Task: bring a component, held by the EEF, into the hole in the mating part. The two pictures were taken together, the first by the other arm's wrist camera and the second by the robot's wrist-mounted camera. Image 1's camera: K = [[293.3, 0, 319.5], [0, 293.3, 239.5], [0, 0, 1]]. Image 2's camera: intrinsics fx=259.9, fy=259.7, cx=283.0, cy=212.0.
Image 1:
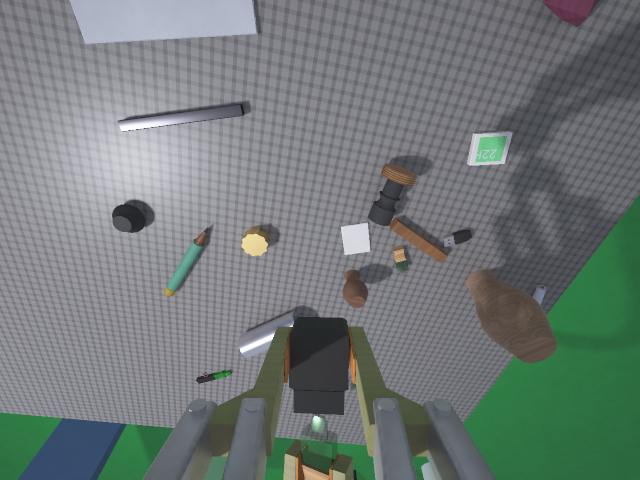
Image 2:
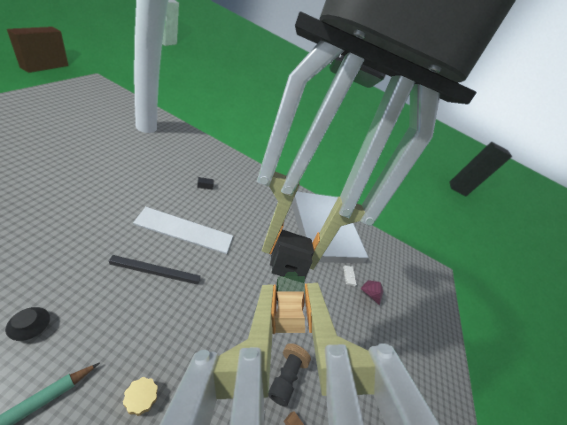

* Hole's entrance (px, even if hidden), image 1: (319, 402)
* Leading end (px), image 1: (319, 415)
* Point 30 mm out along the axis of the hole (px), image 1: (318, 471)
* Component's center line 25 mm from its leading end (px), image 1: (319, 468)
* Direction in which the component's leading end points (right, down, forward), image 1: [0.01, -0.99, -0.12]
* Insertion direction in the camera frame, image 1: [0.01, -1.00, -0.04]
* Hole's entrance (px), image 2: (291, 267)
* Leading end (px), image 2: (291, 272)
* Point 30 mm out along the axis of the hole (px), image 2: (291, 299)
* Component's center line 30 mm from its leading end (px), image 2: (290, 310)
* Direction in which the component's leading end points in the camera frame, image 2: [0.05, -0.36, 0.93]
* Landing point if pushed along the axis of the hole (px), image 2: (291, 267)
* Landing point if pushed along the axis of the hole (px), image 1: (319, 402)
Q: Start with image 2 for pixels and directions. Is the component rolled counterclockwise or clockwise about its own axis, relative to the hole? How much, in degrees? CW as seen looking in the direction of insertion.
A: Counterclockwise, 21 deg
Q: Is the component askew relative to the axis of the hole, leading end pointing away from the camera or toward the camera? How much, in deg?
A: Toward, 4 deg
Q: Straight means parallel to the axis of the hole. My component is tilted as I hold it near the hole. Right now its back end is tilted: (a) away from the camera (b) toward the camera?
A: a
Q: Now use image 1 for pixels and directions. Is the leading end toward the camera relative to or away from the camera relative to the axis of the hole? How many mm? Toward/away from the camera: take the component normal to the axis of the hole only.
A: 0.0 mm
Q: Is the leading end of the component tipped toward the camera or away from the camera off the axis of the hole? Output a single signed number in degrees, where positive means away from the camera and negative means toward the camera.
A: -5
